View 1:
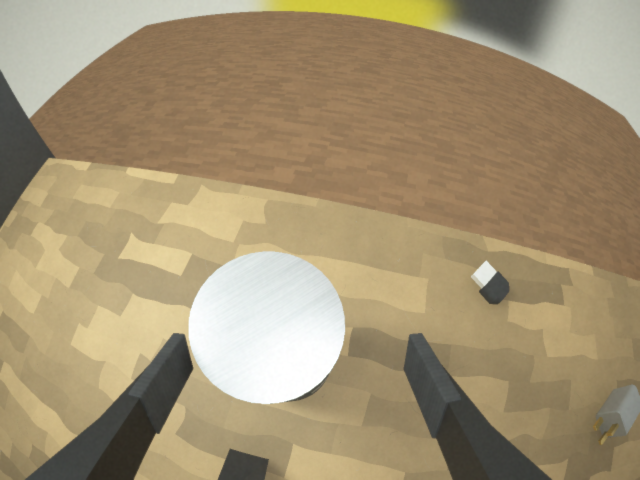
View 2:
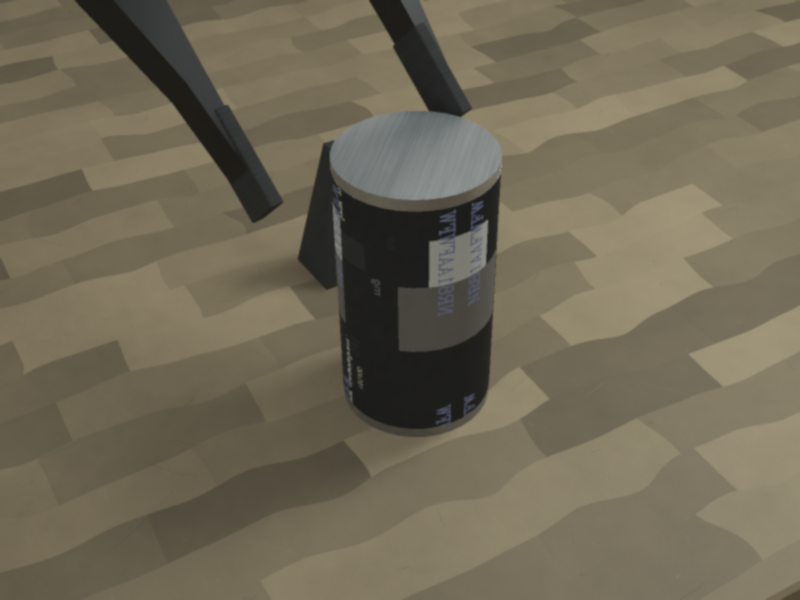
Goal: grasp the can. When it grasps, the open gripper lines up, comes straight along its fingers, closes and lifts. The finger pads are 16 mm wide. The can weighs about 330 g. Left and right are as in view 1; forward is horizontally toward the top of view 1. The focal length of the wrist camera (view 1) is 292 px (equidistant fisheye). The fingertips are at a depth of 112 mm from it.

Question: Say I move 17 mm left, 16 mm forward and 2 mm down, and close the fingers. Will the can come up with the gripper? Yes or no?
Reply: Yes
